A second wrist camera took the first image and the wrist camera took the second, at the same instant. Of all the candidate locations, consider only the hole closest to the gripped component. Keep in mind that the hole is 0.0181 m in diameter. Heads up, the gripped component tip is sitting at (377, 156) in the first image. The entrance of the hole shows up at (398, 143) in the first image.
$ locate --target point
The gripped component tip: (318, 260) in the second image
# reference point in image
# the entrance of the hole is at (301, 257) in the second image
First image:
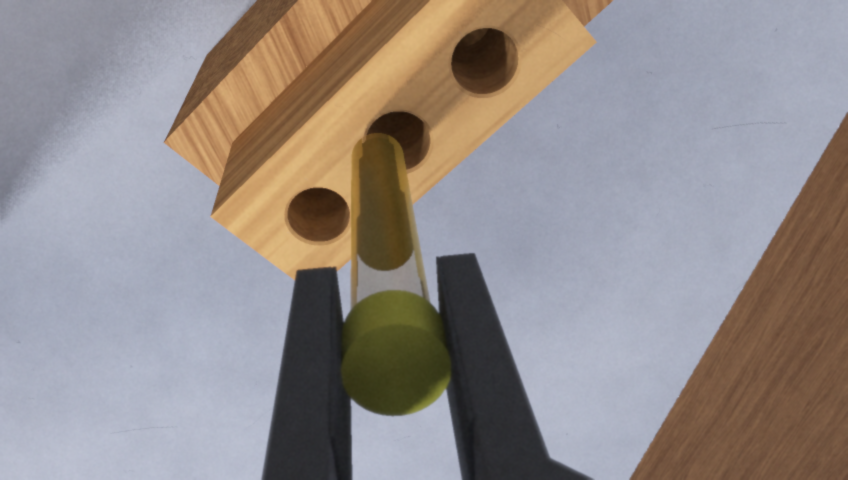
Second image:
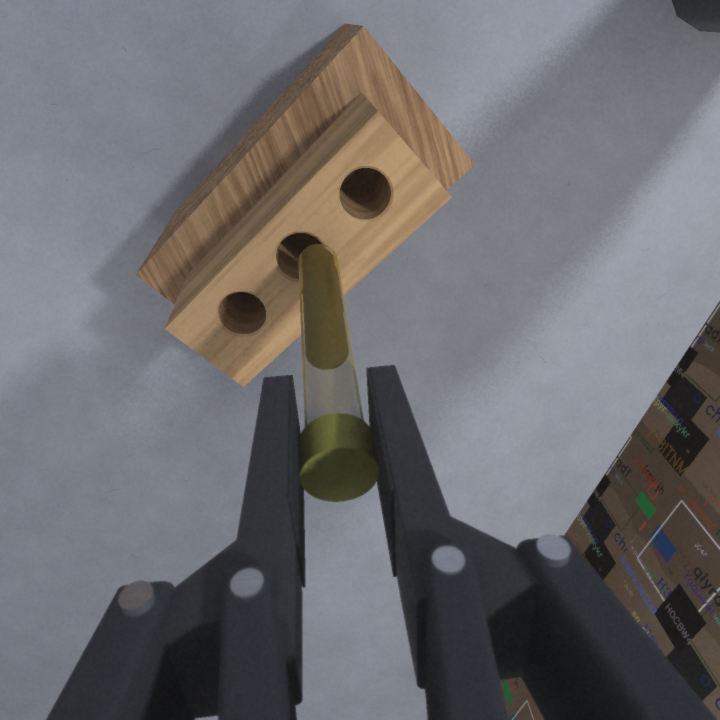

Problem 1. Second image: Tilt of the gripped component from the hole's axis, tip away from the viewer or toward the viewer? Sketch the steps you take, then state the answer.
Tip at (318, 260)
50 mm back along its center line: (326, 341)
If it were straight, that would be at (324, 327)
The difference has a component of 15.2 px away from the viewer
At about 3.12 px/mm, that's 15.2 / 3.12 = 4.9 mm
Its rear end leans asin(4.9 / 50) = 6° that way, so its tip points toward the viewer
So: toward

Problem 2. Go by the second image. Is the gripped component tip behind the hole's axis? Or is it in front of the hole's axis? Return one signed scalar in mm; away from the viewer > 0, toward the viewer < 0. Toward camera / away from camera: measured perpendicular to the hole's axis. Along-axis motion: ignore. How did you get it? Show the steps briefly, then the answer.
The second image: tip at (318, 260), hole at (301, 257)
The first image: tip at (377, 156), hole at (398, 143)
Let g be the gap along the axis, d the offset away from the second image's camera, and s the offset to the right in the second image
s ≈ 6.1 mm
In the second image it looks 1.2 mm out along the axis: 0.36 g + 0.93 d - 0.04 s = 1.2
In the first image it looks 2.8 mm out along the axis: 0.41 g - 0.91 d - 0.11 s = 2.8
Solving: g = 6.4 mm, d = -0.9 mm
So: -0.9
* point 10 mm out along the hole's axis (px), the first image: (400, 158)
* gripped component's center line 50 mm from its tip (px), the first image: (384, 234)
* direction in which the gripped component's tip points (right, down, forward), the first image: [-0.08, -0.43, 0.90]
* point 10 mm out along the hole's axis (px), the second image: (301, 267)
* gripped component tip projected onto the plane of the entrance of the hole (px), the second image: (317, 254)
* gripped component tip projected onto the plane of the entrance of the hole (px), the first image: (376, 147)
